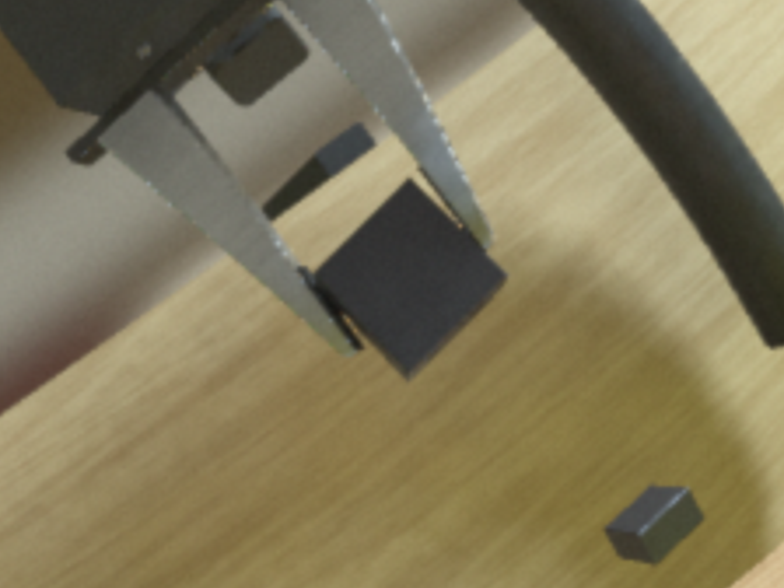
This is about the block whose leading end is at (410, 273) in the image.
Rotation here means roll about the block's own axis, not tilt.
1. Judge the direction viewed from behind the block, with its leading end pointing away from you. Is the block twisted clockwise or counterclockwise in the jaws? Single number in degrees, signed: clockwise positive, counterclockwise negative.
9
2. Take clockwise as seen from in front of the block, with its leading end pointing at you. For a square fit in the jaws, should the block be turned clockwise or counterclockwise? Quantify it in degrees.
9° clockwise
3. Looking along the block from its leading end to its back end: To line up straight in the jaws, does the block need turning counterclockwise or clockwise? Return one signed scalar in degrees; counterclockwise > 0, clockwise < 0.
-9
